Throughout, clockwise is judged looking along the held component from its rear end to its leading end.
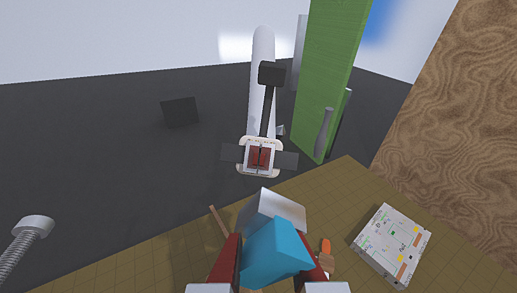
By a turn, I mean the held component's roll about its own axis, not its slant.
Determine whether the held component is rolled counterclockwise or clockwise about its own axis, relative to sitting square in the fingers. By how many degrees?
Clockwise, 30°
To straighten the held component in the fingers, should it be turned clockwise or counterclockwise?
Counterclockwise
